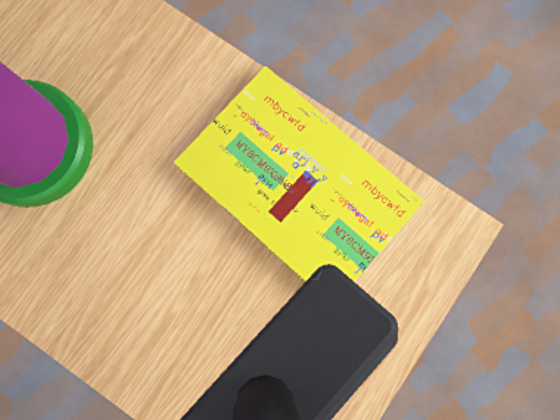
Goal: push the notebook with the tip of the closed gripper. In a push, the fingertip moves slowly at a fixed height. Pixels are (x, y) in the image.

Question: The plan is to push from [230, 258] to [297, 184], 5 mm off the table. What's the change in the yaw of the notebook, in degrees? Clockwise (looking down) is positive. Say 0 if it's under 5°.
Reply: 0
